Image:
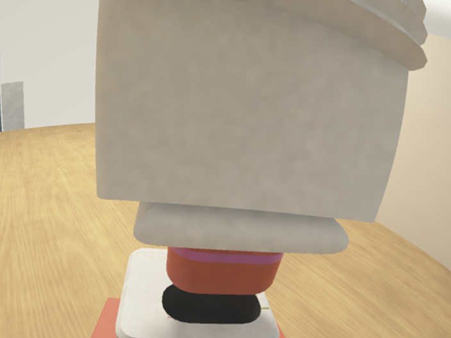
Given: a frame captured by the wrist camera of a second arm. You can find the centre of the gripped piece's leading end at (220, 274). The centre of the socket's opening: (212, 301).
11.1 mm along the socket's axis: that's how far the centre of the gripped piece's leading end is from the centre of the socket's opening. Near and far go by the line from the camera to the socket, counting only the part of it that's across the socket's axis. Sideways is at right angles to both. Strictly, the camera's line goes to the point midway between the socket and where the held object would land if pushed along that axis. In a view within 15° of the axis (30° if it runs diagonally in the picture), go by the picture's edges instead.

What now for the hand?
It's lined up and straight, so slide it straight in.

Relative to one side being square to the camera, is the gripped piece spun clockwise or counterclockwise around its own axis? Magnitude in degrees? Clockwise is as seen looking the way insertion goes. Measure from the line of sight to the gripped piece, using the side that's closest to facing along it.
18.2° counterclockwise
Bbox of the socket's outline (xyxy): [161, 282, 260, 324]
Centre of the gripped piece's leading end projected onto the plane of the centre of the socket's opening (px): (212, 302)
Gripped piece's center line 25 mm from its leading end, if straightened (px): (239, 189)
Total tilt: 0.4°
